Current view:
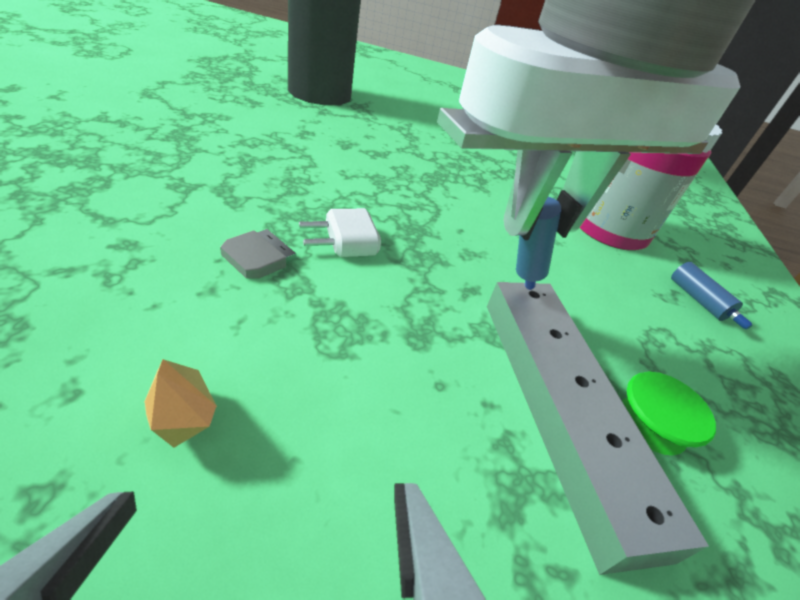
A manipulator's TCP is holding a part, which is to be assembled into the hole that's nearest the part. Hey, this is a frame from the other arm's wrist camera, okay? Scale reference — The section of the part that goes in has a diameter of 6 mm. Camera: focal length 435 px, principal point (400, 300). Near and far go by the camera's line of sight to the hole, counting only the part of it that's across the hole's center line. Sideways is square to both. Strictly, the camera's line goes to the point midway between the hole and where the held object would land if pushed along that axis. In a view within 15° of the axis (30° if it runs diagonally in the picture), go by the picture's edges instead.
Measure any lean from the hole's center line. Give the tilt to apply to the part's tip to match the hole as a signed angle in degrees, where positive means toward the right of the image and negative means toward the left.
-11°
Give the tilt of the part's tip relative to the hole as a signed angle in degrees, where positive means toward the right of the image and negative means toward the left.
+11°
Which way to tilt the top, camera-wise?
Away from the camera.
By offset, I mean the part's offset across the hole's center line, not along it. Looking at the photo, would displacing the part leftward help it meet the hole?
No
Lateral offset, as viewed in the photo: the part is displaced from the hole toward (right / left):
Left
